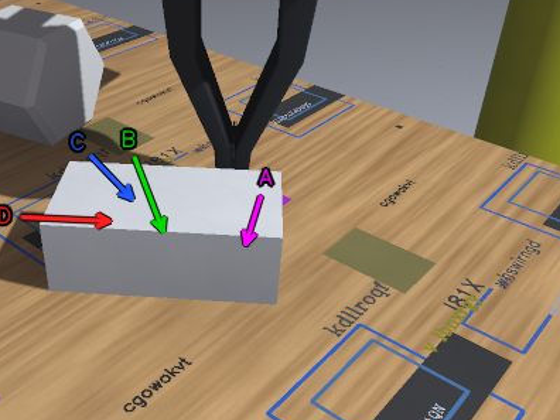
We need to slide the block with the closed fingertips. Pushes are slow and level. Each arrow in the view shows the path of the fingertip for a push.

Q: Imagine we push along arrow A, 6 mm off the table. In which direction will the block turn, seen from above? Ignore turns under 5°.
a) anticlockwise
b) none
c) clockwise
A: c
